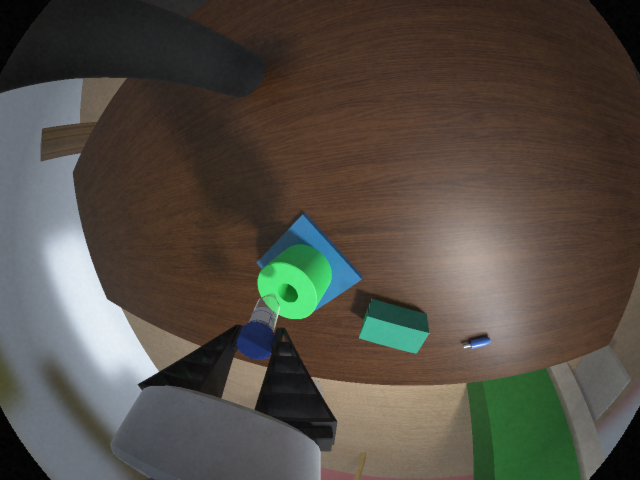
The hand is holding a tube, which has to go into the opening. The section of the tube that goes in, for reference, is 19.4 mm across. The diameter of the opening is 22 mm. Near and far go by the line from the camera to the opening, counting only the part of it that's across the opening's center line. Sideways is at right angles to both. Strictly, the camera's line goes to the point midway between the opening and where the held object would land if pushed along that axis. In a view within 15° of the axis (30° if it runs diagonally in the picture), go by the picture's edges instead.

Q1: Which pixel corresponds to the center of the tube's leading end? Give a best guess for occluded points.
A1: (272, 295)
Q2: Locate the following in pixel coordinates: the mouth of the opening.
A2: (287, 293)
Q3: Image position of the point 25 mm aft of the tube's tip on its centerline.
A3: (266, 311)
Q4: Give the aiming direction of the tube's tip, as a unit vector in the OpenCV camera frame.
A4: [0.00, -0.30, 0.95]
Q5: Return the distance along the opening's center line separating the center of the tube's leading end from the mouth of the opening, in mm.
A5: 20 mm
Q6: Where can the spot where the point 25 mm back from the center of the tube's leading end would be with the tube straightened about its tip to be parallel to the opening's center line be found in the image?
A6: (257, 310)
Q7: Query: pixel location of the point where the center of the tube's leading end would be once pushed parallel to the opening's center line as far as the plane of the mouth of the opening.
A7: (282, 284)
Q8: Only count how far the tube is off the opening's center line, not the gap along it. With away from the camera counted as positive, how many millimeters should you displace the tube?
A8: 4 mm
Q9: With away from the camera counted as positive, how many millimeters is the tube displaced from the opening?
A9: -4 mm
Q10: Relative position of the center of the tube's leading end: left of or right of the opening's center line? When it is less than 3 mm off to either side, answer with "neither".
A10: Left
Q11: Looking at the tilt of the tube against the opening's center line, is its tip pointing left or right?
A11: Left
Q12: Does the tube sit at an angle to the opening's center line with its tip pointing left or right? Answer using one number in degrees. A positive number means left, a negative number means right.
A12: 13
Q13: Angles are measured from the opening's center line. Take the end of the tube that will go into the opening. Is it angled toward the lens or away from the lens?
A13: Away from the lens
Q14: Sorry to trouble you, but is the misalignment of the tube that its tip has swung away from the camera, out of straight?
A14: Yes
